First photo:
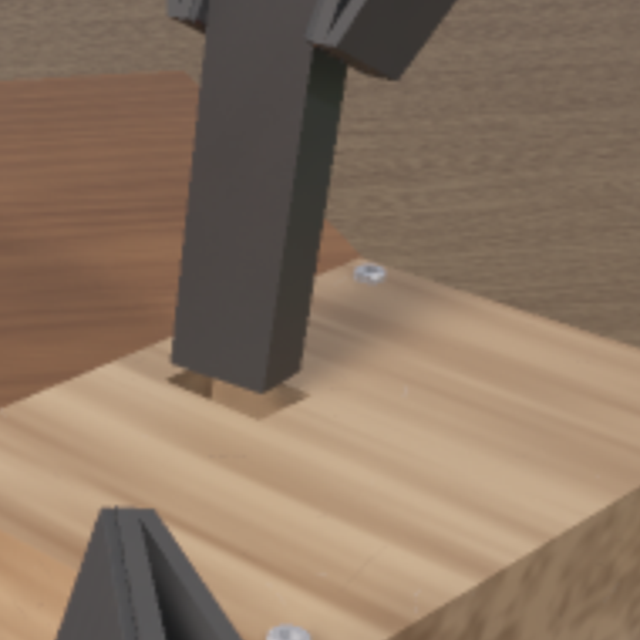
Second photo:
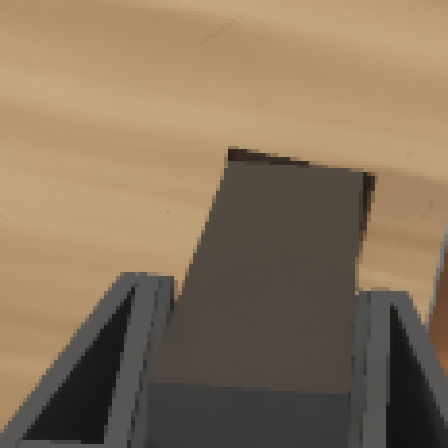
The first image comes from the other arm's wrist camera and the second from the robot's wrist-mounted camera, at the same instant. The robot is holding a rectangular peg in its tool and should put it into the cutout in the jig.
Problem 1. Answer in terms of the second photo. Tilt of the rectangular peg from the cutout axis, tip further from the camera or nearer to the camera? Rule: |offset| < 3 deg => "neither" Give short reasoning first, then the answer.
If it were straight, the rectangular peg would be seen about 17° from end-on
It's seen about 17° from end-on
Its back end leans 17 - 17 = 0°
Answer: neither
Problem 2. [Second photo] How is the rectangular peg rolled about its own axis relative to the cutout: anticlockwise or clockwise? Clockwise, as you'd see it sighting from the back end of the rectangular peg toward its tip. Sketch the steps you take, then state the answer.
Across its tip, its midline runs from [227, 202] to [360, 211]
Matched to the cutout, that would run from [227, 194] to [359, 219]
So it's rolled about 7° anticlockwise
Answer: Anticlockwise
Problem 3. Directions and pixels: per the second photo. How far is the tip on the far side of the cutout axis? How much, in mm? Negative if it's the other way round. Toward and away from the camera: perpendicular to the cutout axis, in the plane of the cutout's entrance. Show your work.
The second photo: tip at [293, 206], cutout at [294, 209]
The first photo: tip at [234, 367], cutout at [237, 387]
Let g be the gap along the axis, d the offset away from the second photo's camera, and s the offset to the right in the second photo
s ≈ -0.1 mm
In the second photo it looks -0.2 mm out along the axis: 0.29 g + 0.96 d = -0.2
In the first photo it looks 2.5 mm out along the axis: 0.9 g + 0.34 d + 0.26 s = 2.5
Solving: g = 3.3 mm, d = -1.2 mm
Answer: -1.2
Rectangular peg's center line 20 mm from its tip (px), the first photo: [254, 215]
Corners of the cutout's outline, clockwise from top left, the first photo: [163, 380], [216, 356], [312, 395], [258, 420]
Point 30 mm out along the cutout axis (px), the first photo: [268, 157]
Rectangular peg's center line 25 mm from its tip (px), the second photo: [277, 287]
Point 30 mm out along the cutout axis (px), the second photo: [275, 307]
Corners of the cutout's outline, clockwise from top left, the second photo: [228, 146], [377, 174], [358, 269], [213, 243]
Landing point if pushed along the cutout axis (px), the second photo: [295, 198]
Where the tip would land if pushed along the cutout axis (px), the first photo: [231, 390]
